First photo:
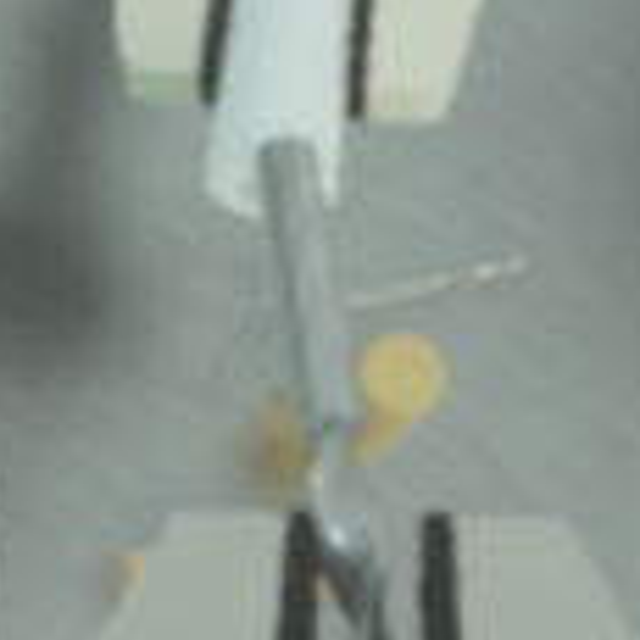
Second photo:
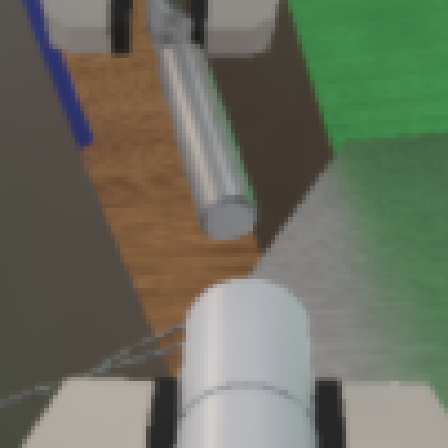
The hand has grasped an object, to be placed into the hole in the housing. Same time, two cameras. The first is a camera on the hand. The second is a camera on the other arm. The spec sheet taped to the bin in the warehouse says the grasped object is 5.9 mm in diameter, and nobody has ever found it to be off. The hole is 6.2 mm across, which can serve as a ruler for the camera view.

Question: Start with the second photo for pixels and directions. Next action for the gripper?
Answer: Tilt the object's back end 13° right and 12° away from the camera, pivoting on its leading end. Move the object 0.2 cm right and 1.2 cm away from the camera. Then slide it straight in.
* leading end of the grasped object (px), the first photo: x=284, y=151
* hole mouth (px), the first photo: x=270, y=193
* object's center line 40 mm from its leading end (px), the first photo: x=357, y=568
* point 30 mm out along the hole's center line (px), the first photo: x=237, y=494
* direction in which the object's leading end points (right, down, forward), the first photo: [-0.18, -0.74, 0.65]
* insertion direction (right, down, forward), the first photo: [0.06, -0.87, 0.49]
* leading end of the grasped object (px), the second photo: x=230, y=222
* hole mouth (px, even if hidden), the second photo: x=247, y=326
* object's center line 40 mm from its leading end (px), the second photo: x=166, y=10
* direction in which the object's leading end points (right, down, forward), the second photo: [0.25, 0.57, -0.79]
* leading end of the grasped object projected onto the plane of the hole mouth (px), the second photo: x=229, y=229
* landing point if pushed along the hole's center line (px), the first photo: x=286, y=138
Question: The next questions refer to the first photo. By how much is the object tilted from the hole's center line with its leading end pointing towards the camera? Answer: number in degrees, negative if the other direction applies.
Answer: -14
